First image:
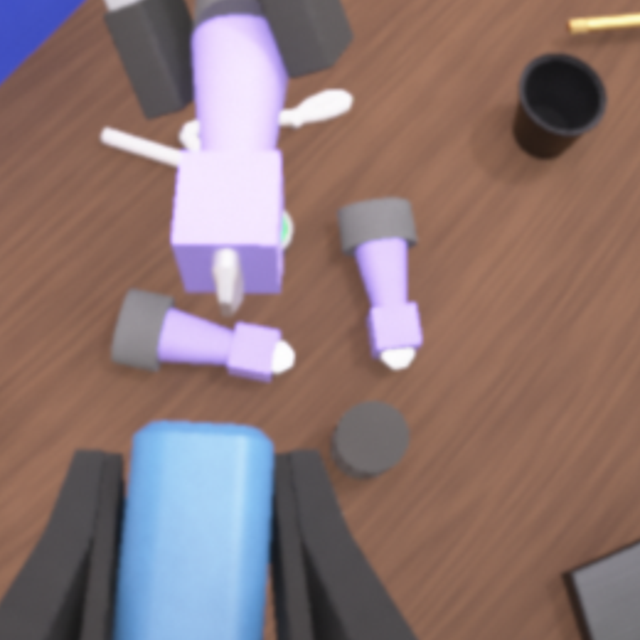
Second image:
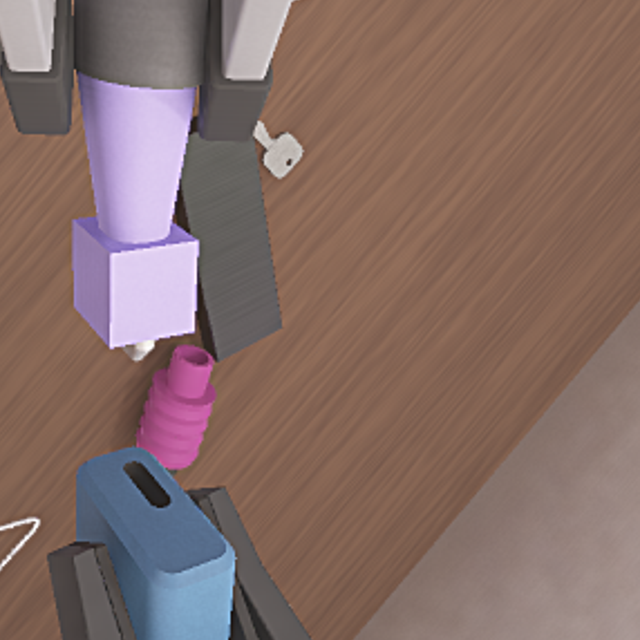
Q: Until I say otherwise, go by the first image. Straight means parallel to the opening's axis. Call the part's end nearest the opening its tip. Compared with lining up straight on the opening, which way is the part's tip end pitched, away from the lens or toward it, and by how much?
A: Toward the lens, 2°

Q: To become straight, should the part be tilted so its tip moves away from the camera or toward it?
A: It should be tilted so its tip moves away from the camera.

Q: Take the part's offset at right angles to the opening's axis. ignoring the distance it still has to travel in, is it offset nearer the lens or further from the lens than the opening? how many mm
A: further from the lens, 5.5 mm

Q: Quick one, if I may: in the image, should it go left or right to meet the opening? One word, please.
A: right

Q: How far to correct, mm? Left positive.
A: -1.2 mm
